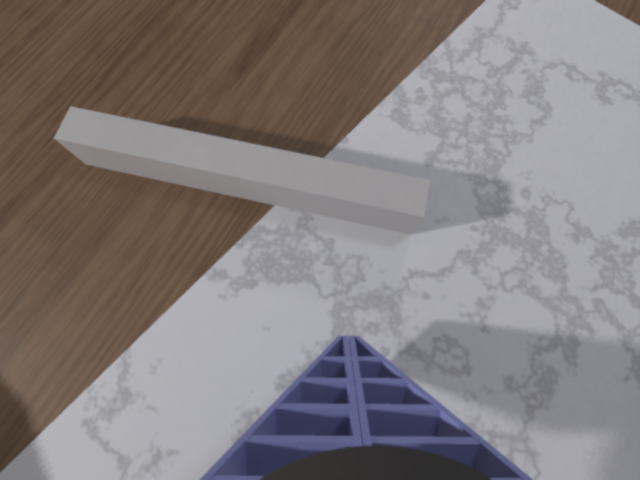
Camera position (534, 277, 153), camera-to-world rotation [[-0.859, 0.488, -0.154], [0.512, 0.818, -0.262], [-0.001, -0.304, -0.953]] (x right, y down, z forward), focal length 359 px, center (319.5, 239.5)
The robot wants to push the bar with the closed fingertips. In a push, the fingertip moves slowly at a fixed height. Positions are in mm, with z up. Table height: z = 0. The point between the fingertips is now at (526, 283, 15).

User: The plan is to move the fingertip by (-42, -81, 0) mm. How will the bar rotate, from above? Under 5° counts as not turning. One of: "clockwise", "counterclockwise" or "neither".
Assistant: counterclockwise

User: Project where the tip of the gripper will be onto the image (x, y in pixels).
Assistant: (330, 139)

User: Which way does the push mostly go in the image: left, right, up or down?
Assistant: up

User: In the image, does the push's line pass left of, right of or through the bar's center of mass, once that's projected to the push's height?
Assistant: Right of it
